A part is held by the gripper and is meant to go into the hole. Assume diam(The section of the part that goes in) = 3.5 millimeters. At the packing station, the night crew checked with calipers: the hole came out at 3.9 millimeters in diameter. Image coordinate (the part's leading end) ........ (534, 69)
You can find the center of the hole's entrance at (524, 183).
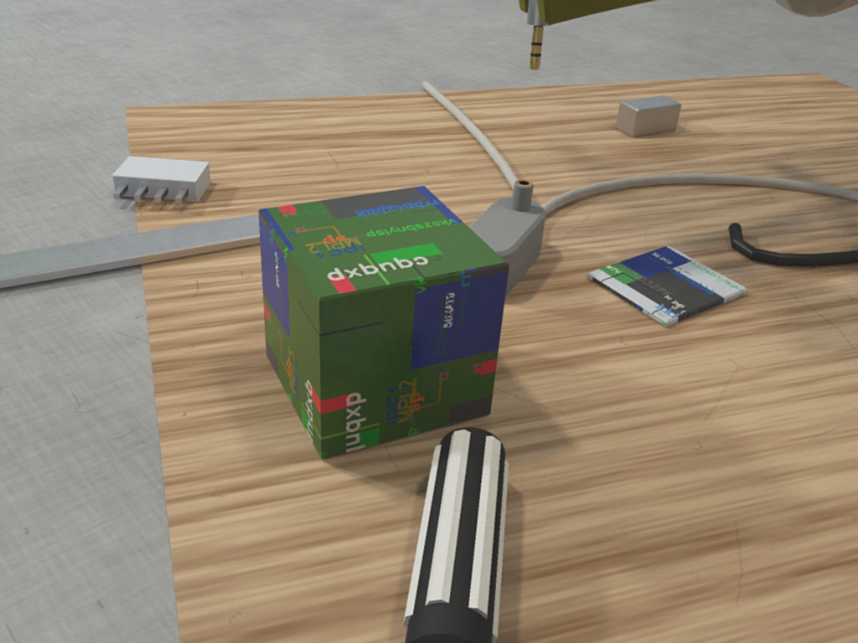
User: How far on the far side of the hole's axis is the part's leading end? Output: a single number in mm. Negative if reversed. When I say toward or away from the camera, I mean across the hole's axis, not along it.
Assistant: 0.4

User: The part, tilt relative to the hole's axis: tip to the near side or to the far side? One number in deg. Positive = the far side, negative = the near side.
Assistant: -11

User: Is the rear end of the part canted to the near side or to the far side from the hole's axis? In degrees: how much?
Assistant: 11 degrees to the far side

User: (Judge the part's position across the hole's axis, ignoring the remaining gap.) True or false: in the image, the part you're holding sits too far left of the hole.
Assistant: True

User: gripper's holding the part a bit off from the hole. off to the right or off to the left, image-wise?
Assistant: to the left

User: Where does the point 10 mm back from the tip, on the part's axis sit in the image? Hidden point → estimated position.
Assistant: (537, 37)

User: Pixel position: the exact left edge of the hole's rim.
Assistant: (518, 182)

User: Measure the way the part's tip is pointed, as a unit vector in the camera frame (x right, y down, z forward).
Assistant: [-0.05, 0.93, 0.37]

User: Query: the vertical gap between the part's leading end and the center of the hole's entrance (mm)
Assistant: 40.5

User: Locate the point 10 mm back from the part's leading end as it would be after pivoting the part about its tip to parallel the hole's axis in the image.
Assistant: (538, 38)

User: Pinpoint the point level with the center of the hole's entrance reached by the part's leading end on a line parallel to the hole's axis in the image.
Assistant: (519, 182)
